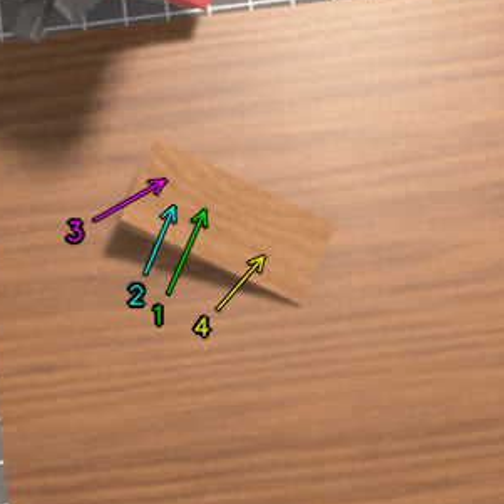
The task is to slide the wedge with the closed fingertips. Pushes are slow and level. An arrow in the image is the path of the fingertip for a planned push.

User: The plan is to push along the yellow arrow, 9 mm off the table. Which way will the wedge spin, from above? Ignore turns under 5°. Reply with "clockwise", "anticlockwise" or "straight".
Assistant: anticlockwise
